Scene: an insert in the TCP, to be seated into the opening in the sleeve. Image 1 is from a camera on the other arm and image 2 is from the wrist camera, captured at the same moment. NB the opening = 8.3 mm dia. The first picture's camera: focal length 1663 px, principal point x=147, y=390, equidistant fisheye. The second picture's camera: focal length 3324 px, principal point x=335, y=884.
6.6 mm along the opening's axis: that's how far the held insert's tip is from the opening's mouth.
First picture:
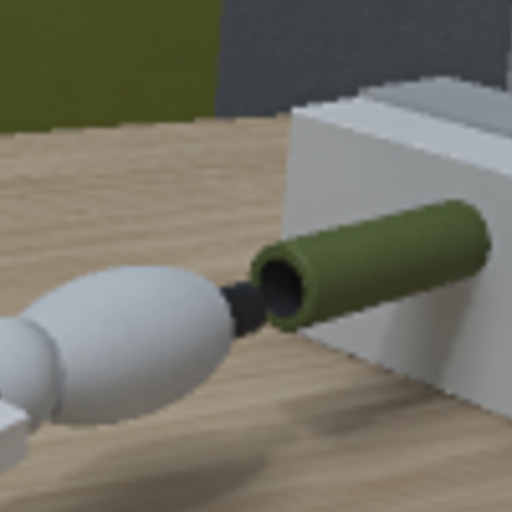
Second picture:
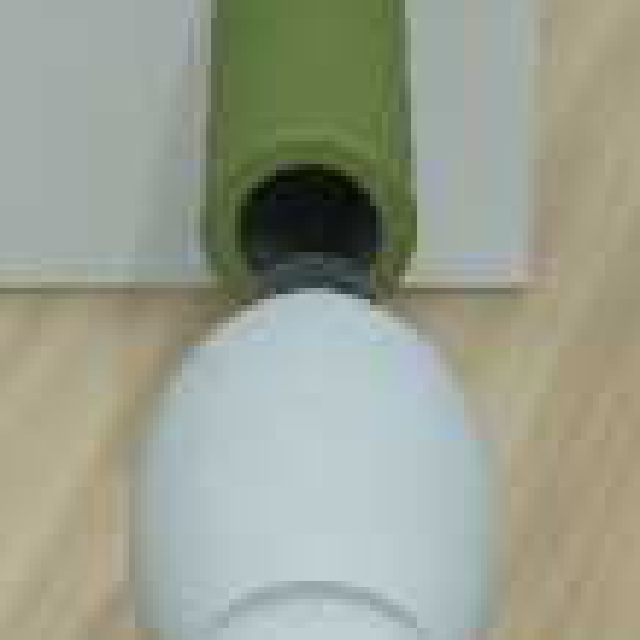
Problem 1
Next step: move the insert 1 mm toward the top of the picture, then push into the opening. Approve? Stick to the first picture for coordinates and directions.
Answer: Yes. It's already straight, so go ahead.
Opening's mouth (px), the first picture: x=280, y=288
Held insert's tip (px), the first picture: x=248, y=307
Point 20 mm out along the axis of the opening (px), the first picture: x=176, y=317
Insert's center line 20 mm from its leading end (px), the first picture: x=140, y=338
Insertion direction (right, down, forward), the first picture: [0.72, -0.23, 0.65]
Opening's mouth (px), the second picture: x=308, y=232
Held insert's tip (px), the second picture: x=314, y=308
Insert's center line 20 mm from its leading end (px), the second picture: x=314, y=494
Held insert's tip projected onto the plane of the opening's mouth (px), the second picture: x=314, y=254
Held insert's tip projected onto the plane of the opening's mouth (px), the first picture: x=281, y=298
